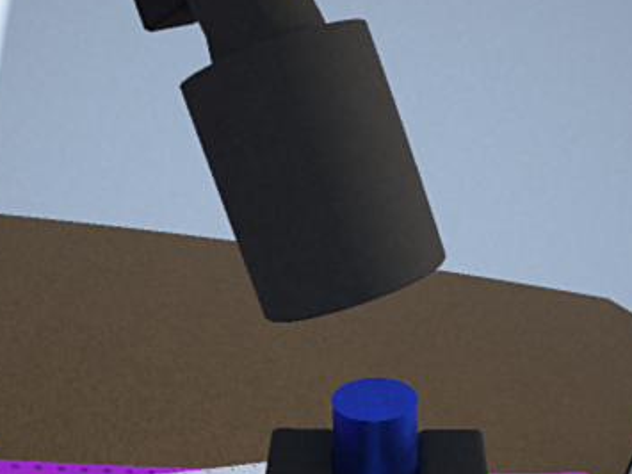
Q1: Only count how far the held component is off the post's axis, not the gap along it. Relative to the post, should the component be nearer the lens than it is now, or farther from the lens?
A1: Farther

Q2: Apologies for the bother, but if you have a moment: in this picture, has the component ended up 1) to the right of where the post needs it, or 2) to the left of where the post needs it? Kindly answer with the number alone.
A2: 2

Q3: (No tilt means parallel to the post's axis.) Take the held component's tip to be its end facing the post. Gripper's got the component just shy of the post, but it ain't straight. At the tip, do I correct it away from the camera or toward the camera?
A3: Away

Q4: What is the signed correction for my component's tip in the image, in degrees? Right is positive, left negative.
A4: -17°

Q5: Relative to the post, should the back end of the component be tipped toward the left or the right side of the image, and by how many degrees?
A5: Toward the right side, 17 degrees
